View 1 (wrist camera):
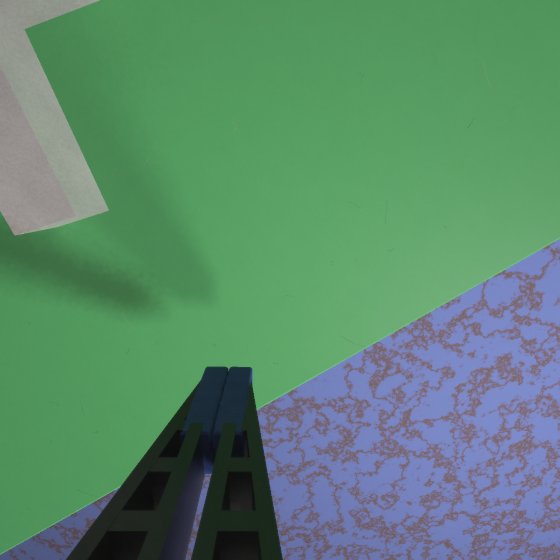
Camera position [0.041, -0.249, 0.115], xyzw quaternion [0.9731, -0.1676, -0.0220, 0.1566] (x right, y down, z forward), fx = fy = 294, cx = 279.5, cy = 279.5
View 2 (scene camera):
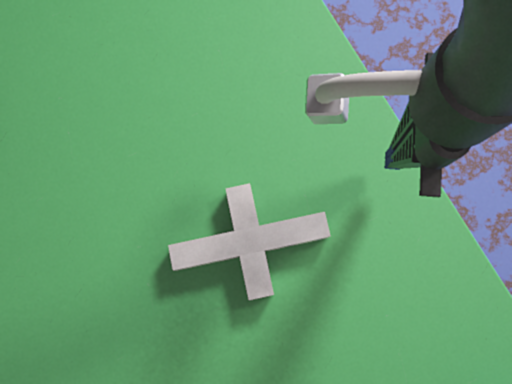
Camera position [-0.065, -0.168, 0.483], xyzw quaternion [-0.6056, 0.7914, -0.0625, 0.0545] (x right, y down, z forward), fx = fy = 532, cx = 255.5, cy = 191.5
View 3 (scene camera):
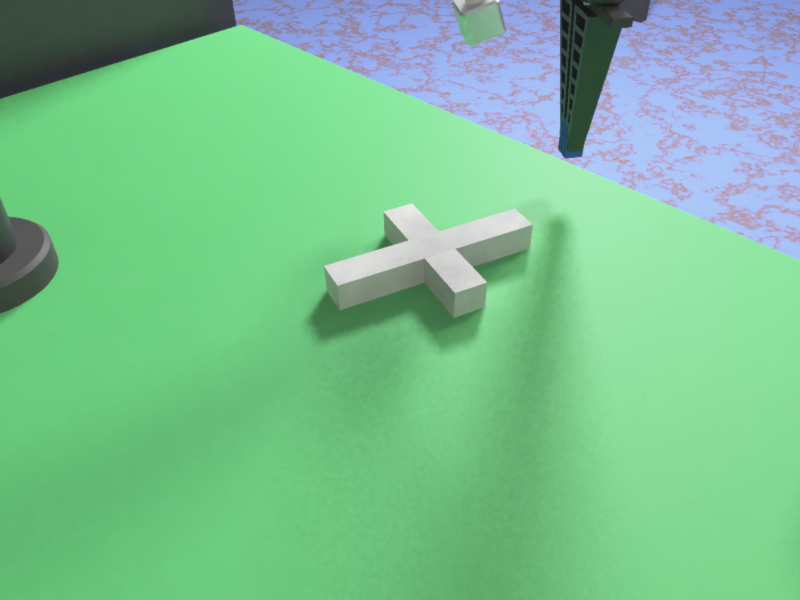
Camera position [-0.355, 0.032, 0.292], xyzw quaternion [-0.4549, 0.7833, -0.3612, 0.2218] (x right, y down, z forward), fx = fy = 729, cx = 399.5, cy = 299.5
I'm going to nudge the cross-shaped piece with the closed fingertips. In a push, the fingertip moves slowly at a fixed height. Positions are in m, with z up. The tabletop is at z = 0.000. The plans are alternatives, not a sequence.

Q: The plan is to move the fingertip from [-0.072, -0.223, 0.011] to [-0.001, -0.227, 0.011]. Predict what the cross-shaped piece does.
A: It slides, and turns counterclockwise by about 35° (seen from above).

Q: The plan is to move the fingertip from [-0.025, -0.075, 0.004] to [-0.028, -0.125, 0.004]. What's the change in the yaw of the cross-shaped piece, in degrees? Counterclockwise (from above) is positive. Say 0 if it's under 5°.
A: 0

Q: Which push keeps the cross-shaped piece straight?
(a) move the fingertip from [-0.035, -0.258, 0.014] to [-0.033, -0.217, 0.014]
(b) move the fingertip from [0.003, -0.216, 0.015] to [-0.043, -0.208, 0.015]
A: (a)

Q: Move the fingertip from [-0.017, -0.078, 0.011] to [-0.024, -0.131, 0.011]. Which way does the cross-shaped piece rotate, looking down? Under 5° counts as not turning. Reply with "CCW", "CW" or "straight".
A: straight
